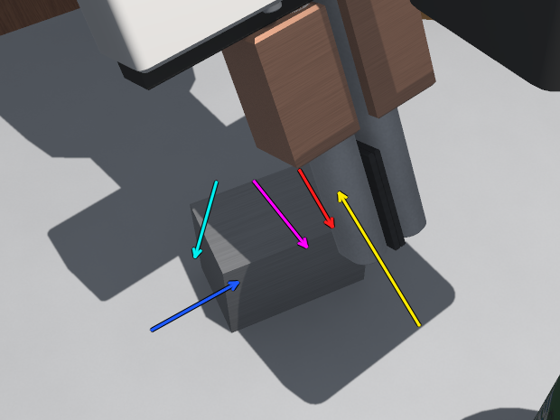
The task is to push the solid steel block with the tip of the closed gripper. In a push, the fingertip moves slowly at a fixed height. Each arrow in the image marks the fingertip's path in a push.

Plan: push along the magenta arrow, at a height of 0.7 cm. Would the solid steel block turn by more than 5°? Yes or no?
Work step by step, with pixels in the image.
The push goes from (254, 181) to (306, 246).
In the image, it goes mostly down.
The center of mass is at (280, 243). Projected to the push's height, it's at (281, 264).
The push's line passes right of the center of mass.
Pushing down, right of the center of mass, turns it clockwise.
Answer: Yes
